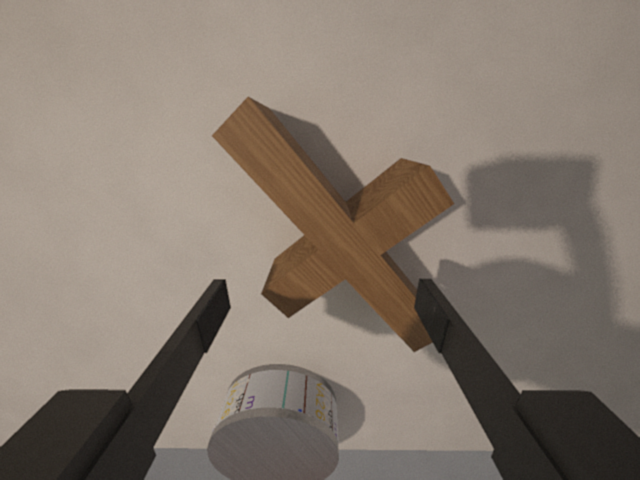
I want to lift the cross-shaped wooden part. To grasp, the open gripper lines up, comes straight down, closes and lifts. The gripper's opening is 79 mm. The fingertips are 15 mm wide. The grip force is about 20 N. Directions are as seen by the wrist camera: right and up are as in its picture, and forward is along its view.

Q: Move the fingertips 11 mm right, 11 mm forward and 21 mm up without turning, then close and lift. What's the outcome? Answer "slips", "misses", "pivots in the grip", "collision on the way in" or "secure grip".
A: secure grip

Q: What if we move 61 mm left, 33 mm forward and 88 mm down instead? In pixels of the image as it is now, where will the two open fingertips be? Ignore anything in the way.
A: [141, 437] and [282, 438]

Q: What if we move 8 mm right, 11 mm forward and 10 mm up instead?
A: [254, 266] and [423, 266]

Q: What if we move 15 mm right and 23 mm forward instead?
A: [274, 283] and [427, 283]

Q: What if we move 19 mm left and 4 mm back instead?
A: [177, 295] and [372, 295]

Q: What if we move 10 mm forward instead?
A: [236, 289] and [407, 288]

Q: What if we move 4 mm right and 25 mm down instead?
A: [239, 352] and [426, 352]

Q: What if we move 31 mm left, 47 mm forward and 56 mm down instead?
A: [207, 367] and [335, 367]
